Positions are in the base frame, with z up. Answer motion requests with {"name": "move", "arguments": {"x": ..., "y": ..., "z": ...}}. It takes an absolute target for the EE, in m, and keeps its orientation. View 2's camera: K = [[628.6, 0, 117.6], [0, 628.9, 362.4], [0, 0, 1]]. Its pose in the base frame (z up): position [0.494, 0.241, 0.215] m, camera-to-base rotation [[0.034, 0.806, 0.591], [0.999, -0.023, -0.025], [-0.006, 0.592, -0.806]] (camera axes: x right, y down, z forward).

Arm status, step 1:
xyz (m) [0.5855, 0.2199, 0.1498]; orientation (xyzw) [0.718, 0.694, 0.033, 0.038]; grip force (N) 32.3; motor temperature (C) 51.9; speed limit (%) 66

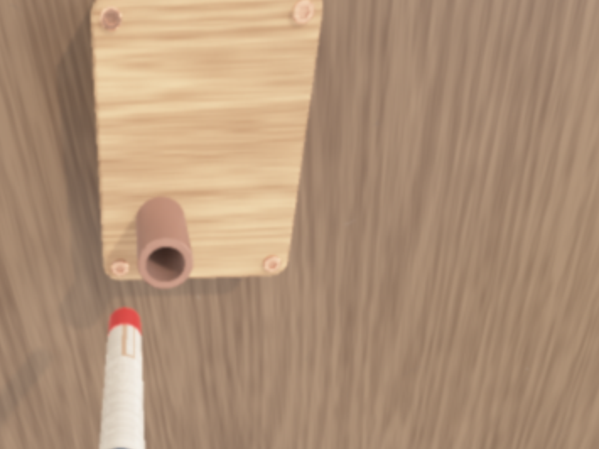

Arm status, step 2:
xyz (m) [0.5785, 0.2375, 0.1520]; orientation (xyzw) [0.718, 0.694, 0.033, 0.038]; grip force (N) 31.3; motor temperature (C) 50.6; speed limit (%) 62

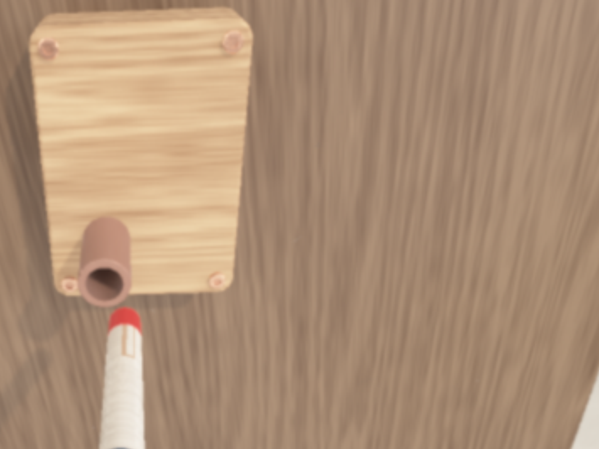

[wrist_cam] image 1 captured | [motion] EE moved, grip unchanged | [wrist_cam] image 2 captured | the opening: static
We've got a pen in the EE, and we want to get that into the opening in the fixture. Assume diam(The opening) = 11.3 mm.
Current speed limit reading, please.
62%
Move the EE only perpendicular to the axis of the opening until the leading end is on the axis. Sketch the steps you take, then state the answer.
Now at [0.5785, 0.2375, 0.1520]
Move by [-0.0066, -0.0057, 0.0000]
x: 0.5785 - 0.0066 = 0.5719
y: 0.2375 - 0.0057 = 0.2318
z: 0.1520 + 0.0000 = 0.1520
Answer: {"name": "move", "arguments": {"x": 0.5719, "y": 0.2318, "z": 0.1520}}
